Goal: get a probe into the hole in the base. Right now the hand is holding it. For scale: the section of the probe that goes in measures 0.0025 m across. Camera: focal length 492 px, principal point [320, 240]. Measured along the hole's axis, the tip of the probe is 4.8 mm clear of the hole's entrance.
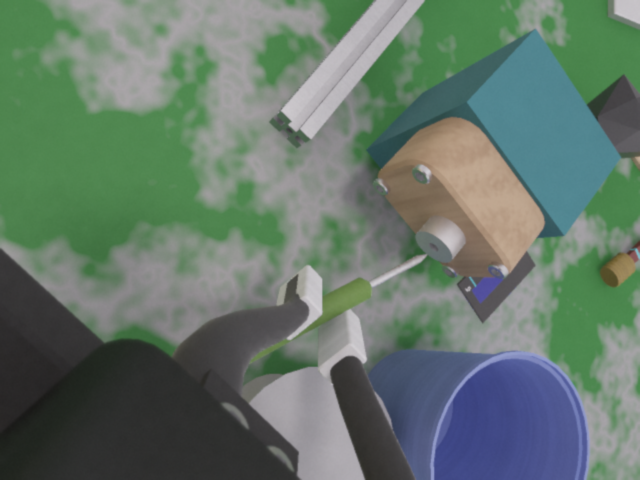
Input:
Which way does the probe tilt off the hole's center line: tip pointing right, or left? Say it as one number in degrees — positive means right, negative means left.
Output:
18

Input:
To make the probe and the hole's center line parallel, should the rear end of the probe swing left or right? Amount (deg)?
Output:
Right, 18 deg

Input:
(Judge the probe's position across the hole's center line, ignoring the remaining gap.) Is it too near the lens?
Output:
Yes

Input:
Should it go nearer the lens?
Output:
No

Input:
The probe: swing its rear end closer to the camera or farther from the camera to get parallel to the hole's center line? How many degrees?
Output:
Farther, 10 deg

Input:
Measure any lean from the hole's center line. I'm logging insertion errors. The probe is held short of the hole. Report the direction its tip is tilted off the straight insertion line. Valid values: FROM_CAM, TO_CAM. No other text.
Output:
FROM_CAM

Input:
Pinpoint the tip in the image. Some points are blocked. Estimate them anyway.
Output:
[426, 254]

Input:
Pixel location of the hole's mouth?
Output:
[433, 247]

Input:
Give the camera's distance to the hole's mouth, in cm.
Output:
16.9 cm

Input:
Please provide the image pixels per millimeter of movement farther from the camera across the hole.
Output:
1.4

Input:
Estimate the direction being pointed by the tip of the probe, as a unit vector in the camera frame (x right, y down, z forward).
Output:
[0.83, -0.38, 0.40]

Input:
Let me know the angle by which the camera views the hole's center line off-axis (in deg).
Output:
63 deg

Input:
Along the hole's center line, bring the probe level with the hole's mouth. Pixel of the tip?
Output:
[435, 244]
